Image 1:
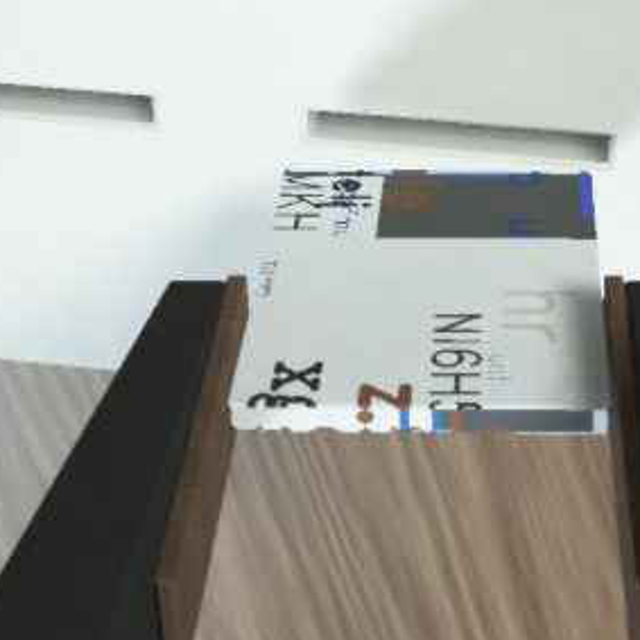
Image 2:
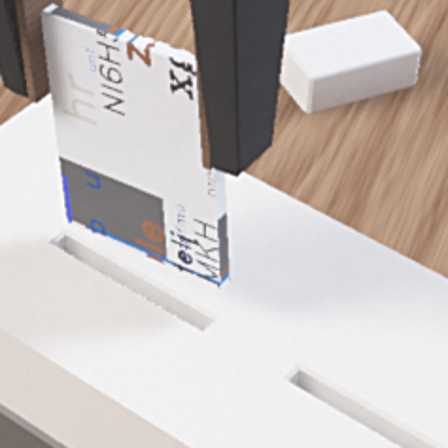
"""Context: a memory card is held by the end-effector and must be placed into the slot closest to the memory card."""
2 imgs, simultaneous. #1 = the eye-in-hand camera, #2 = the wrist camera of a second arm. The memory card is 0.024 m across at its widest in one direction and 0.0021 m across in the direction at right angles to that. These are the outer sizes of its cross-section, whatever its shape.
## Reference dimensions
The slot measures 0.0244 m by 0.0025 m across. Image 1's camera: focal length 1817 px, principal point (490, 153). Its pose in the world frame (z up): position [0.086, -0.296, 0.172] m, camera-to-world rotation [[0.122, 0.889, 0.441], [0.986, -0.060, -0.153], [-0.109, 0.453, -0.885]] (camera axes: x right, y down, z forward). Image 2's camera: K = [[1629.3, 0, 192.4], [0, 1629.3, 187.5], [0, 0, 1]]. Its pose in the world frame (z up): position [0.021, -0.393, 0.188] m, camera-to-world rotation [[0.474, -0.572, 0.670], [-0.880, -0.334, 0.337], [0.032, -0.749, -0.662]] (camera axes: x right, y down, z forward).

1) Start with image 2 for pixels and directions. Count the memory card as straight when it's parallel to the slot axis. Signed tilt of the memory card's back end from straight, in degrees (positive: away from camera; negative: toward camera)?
+3°
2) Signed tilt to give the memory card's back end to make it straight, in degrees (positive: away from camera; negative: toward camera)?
-3°
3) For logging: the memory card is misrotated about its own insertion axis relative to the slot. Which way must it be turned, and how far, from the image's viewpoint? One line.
clockwise 2 degrees
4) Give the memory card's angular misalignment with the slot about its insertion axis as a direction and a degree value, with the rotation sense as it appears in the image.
anticlockwise 2 deg
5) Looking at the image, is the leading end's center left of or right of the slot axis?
right
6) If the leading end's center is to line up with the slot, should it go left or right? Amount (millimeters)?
2 mm left
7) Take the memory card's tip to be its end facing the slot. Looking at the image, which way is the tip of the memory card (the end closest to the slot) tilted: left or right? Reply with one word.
right
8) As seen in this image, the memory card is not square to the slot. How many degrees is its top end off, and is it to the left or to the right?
4 degrees, to the left
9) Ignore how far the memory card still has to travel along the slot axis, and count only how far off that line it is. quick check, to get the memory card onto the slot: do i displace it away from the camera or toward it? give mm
toward the camera, 1 mm
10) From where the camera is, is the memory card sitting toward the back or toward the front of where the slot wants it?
back
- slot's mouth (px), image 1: (456, 139)
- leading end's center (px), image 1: (438, 180)
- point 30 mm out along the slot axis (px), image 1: (399, 343)
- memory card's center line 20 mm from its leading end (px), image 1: (427, 317)
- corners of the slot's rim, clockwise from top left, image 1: (306, 112), (610, 138), (607, 166), (306, 139)
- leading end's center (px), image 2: (146, 251)
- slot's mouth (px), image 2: (132, 278)
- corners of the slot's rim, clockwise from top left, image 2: (53, 241), (65, 231), (214, 317), (202, 328)
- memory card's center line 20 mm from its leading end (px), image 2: (135, 121)
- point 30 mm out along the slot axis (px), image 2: (134, 92)
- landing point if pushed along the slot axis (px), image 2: (146, 275)
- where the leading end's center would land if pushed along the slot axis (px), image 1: (445, 156)
